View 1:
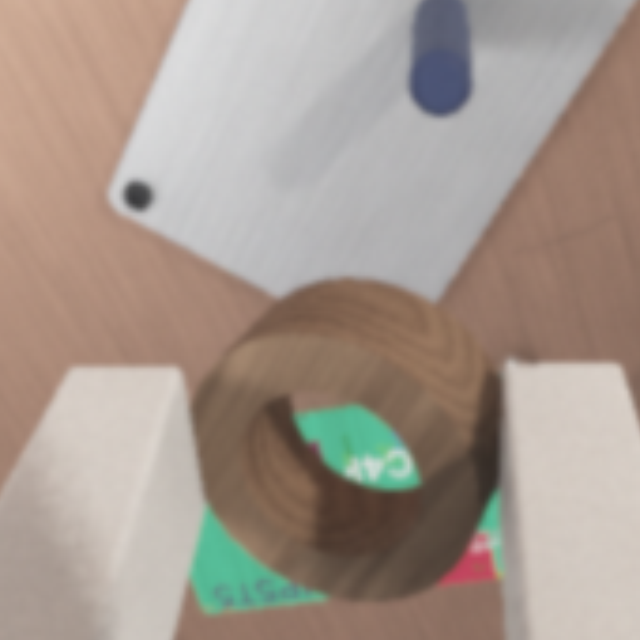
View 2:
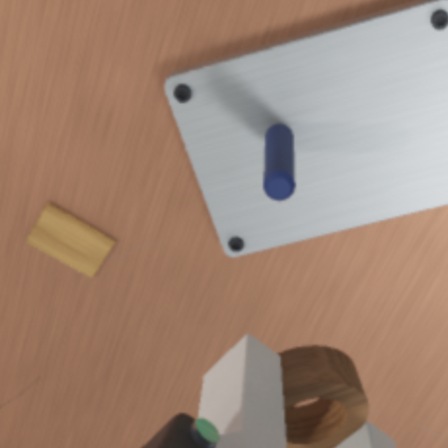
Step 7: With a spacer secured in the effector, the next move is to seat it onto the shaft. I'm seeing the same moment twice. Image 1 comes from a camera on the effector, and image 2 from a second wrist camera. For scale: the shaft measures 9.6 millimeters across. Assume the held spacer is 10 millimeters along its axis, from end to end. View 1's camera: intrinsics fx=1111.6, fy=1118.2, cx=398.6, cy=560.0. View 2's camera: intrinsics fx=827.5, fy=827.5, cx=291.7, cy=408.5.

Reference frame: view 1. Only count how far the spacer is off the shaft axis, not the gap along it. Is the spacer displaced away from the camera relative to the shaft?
Yes
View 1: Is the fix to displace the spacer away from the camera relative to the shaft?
No
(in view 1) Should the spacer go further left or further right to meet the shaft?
right
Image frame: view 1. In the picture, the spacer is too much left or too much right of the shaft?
Too much left
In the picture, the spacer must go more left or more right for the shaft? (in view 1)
More right
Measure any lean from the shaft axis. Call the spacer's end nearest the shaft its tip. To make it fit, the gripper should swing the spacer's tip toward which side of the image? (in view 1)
Left
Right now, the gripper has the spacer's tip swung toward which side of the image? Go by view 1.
Right
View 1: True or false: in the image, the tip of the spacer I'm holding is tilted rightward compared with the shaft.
True
